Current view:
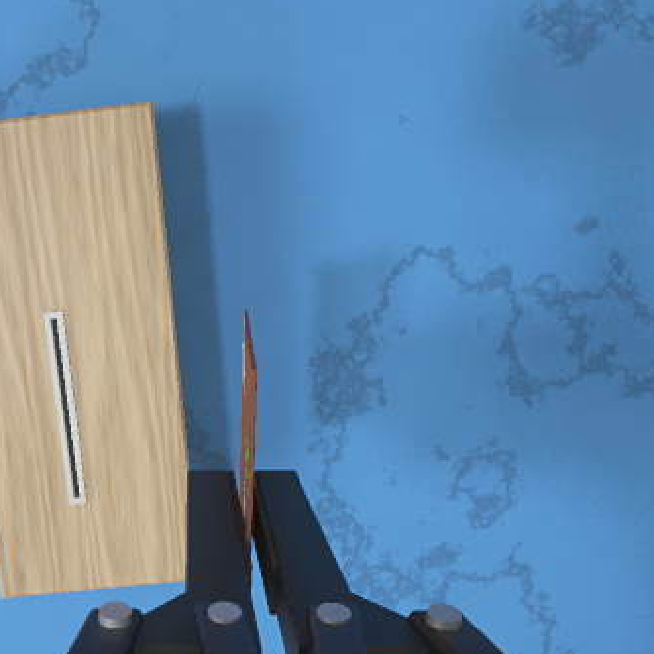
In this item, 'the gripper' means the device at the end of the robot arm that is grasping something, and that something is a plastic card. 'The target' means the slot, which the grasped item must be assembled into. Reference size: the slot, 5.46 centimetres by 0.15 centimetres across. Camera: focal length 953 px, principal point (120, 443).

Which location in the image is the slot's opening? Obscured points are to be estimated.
(65, 410)
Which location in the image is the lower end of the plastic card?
(242, 418)
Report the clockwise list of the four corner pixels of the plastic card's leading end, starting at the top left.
(243, 315), (247, 315), (241, 515), (238, 515)
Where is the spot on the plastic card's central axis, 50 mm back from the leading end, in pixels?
(246, 472)
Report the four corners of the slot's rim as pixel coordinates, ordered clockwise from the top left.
(51, 322), (56, 321), (79, 494), (74, 495)
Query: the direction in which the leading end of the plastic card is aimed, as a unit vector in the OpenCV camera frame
[0.11, -0.24, 0.96]
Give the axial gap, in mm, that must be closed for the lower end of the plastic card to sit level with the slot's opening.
Unclear from nearly end-on: probably 17 to 46 mm. A look from the side would help.
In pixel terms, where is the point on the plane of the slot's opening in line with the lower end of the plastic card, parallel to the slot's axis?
(229, 385)
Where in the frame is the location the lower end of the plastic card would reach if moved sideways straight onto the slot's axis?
(51, 447)
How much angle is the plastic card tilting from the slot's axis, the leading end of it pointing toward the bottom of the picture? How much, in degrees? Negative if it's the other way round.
1
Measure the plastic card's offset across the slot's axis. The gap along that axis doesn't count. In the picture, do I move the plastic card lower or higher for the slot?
Move it lower in the picture.
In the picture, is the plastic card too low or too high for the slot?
It's too high in the picture.
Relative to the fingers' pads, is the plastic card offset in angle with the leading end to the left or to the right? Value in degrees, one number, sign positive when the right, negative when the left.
5
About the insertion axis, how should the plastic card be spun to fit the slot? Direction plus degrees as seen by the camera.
CCW 6°
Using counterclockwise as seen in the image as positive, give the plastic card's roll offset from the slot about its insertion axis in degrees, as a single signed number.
-6
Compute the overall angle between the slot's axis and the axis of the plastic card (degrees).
5°
